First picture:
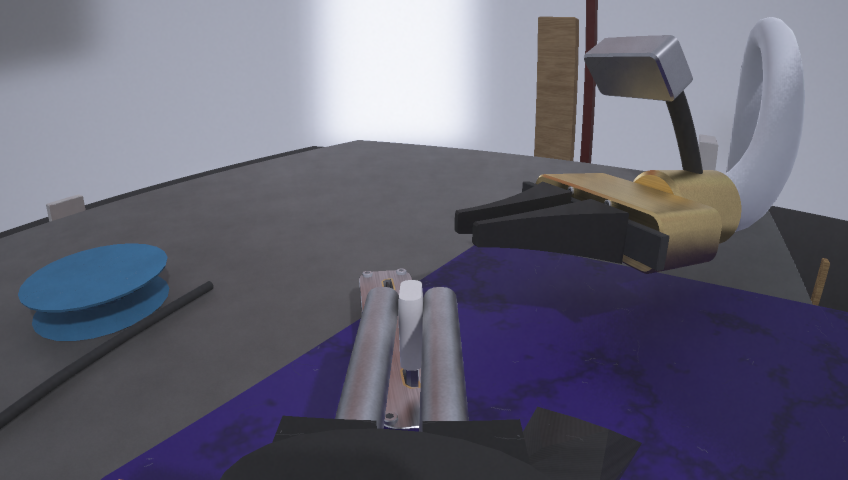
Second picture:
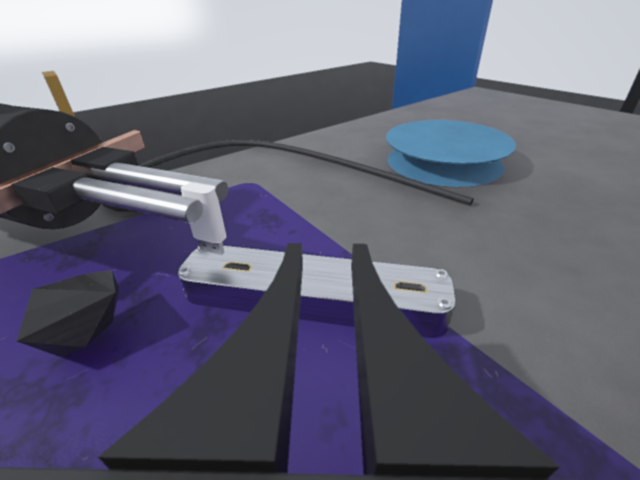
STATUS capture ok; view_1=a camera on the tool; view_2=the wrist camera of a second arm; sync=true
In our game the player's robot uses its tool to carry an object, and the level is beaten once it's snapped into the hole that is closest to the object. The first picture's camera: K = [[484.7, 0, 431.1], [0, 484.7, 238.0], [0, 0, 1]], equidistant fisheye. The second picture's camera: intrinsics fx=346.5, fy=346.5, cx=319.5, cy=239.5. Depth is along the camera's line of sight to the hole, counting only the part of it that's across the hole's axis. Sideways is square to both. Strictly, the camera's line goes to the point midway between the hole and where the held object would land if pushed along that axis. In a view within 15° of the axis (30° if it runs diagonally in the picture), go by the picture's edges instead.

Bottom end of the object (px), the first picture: (413, 376)
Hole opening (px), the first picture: (409, 376)
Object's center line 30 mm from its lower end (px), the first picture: (411, 308)
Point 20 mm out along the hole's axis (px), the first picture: (408, 336)
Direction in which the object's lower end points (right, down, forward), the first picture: [0.01, 0.94, 0.34]
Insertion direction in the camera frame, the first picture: [0.00, 0.94, 0.34]
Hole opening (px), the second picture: (237, 266)
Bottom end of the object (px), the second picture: (213, 250)
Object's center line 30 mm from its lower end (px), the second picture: (200, 201)
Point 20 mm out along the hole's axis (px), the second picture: (231, 236)
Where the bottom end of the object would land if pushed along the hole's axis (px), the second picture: (216, 263)
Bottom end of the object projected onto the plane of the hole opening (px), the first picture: (413, 394)

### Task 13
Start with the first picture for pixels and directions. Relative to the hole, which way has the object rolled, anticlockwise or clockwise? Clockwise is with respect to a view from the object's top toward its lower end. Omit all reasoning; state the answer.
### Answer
Clockwise

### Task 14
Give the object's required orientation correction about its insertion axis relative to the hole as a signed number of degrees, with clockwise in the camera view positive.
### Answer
-10°

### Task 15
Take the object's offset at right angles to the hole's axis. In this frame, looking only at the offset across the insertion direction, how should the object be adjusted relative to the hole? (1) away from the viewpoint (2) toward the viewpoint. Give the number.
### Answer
1

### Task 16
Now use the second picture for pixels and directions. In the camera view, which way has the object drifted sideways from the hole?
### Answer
To the left

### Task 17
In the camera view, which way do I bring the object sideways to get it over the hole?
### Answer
To the right
